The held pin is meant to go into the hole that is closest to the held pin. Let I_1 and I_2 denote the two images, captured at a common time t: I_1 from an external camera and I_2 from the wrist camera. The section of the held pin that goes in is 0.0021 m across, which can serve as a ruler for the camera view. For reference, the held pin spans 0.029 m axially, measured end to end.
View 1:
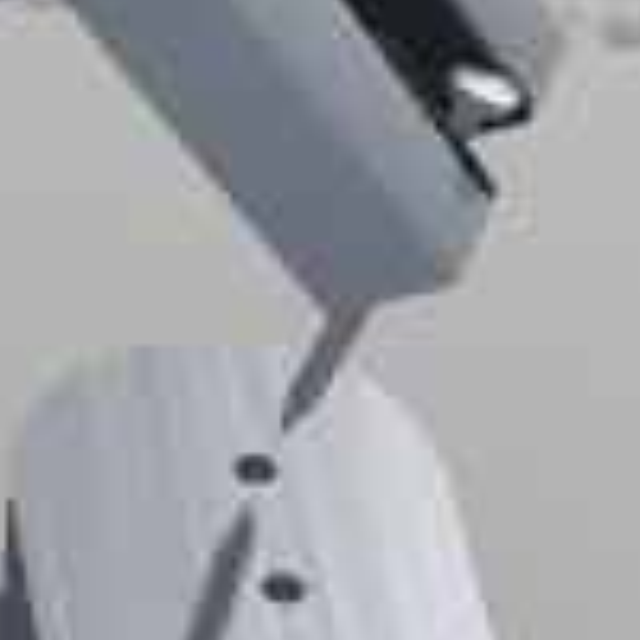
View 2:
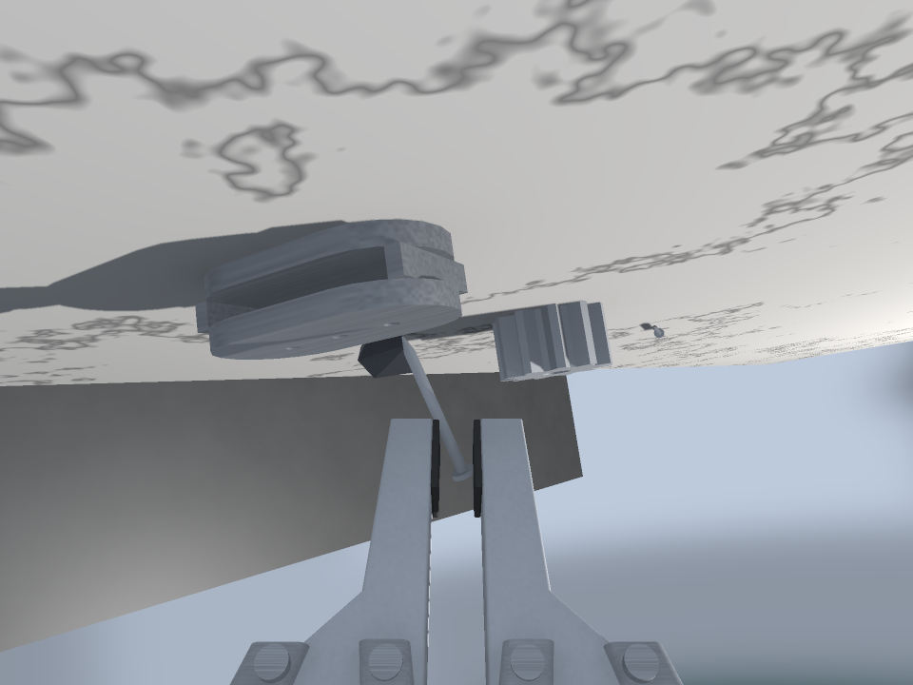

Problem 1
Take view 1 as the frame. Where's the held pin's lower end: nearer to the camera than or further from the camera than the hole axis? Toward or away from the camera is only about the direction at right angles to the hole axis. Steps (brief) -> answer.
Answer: View 1: tip at (280, 433), hole at (254, 468)
View 2: tip at (402, 336), hole at (392, 324)
Let g be the gap along the axis, d the offset away from view 1's camera, and s the offset to the right in view 1
s ≈ 1.5 mm
In view 1 it looks 2.5 mm out along the axis: 0.75 g + 0.66 d = 2.5
In view 2 it looks 1.6 mm across the axis (right is positive): 0.94 d + 0.33 s = 1.6
Solving: g = 2.3 mm, d = 1.2 mm
Answer: further
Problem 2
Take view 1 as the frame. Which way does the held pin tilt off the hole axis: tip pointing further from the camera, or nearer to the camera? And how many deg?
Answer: nearer, 11 degrees
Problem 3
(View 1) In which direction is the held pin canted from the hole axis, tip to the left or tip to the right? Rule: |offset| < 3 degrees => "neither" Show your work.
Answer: Tip at (280, 433)
20 mm back along its center line: (420, 194)
If it were straight, that would be at (306, 196)
The difference has a component of 114.4 px to the right
At about 15.77 px/mm, that's 114.4 / 15.77 = 7.3 mm
Its back end leans asin(7.3 / 20) = 21° that way, so its tip points to the left
Answer: left
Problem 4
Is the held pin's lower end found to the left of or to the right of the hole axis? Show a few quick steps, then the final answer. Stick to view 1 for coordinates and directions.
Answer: Tip at (280, 433), hole at (254, 468)
Gap along the axis ≈ 2.3 mm
Pushed straight in, it lands at (278, 459)
Its miss has a component of 22.2 px to the right
Scale that way ≈ 15.22 px/mm
Offset = 22.2 / 15.22 = 1.5 mm
Answer: right
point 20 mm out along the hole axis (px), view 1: (279, 233)
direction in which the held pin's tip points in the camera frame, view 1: [-0.39, 0.78, 0.49]
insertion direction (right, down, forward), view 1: [-0.01, 0.77, 0.64]
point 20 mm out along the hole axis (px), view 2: (406, 435)
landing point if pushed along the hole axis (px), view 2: (400, 324)
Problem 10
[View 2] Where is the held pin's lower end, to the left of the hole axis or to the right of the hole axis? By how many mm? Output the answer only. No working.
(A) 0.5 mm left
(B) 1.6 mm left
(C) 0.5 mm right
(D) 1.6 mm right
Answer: D
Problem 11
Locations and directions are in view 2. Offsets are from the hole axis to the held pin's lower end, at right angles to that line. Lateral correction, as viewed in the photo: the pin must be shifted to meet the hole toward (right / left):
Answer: Left
